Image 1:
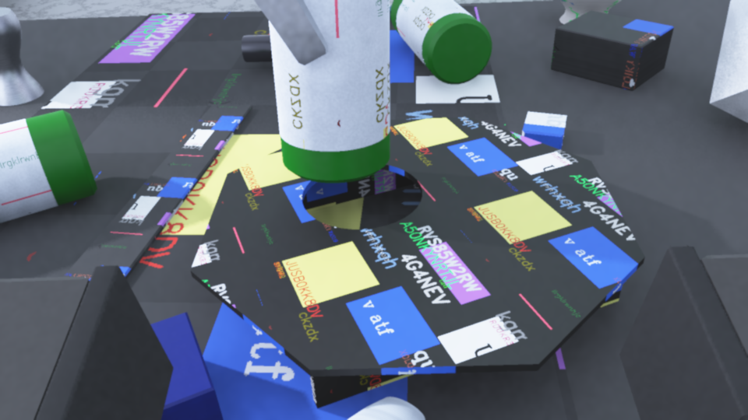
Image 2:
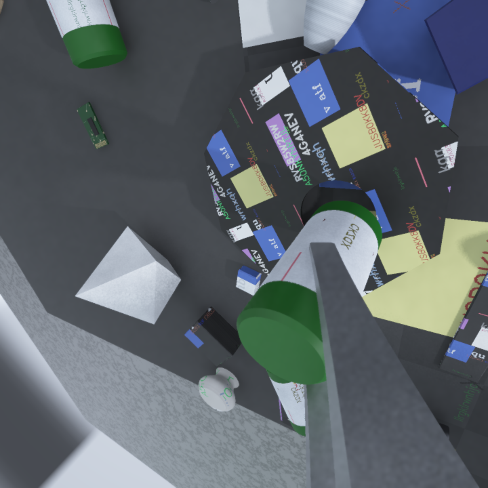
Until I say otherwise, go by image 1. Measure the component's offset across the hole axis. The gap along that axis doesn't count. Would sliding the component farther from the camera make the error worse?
Yes
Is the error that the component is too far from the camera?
Yes
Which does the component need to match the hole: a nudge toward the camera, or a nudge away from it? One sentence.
It needs a nudge toward the camera.
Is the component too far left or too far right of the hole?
left
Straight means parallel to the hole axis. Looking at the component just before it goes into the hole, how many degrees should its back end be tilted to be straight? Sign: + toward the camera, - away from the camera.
+5.2°
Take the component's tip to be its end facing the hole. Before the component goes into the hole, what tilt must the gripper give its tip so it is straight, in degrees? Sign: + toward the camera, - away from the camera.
-5.2°
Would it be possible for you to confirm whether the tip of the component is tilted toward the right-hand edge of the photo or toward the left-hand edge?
It is tilted toward the left-hand edge.
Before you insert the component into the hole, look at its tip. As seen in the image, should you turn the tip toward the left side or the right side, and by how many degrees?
The right side, 1.9 degrees
